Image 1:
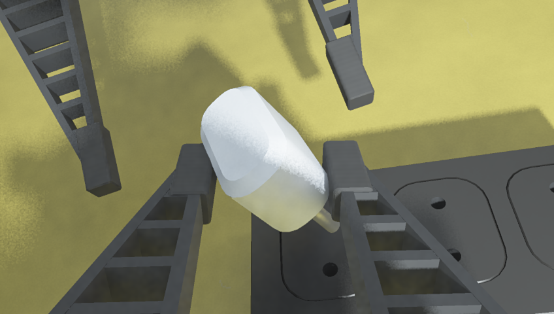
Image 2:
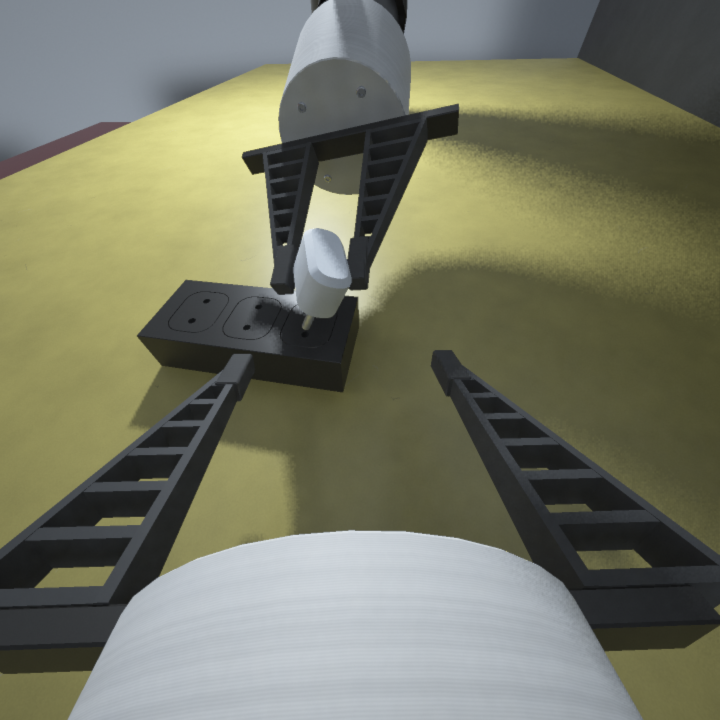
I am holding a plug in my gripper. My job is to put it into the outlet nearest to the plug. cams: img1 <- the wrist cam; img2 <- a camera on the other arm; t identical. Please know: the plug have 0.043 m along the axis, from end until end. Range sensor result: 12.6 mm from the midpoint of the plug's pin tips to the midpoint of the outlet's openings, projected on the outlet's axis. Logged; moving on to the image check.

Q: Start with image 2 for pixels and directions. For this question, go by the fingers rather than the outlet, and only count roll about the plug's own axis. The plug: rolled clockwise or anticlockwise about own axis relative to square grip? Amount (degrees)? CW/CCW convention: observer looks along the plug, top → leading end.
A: anticlockwise, 23 degrees
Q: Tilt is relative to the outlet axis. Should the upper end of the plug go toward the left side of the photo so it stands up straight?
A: Yes
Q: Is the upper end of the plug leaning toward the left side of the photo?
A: No
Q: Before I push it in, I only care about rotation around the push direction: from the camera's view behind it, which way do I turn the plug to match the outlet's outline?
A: Clockwise
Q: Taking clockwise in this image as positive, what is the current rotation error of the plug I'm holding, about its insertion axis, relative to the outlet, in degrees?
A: -22°
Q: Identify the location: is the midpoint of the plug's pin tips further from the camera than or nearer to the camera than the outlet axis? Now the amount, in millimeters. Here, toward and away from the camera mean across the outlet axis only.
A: nearer, 5.2 mm
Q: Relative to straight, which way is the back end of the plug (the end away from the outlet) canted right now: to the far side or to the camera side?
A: Camera side
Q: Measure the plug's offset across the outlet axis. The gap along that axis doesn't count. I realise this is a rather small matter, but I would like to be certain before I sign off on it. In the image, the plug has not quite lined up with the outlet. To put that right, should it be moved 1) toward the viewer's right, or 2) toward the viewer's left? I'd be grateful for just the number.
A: 1
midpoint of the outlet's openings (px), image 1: x=327, y=242
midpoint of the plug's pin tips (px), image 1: x=321, y=205
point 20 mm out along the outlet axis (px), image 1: x=319, y=207
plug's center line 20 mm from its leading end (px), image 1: x=284, y=174
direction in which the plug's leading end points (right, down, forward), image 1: [0.58, 0.50, 0.65]
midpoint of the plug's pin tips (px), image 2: x=303, y=314
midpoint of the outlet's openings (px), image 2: x=309, y=323
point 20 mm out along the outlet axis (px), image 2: x=304, y=297
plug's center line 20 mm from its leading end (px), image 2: x=314, y=288
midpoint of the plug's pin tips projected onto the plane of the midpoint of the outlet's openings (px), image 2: x=307, y=329
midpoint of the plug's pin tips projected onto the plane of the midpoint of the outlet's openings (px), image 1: x=325, y=227
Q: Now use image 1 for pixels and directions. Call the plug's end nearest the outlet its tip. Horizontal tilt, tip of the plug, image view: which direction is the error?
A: Right
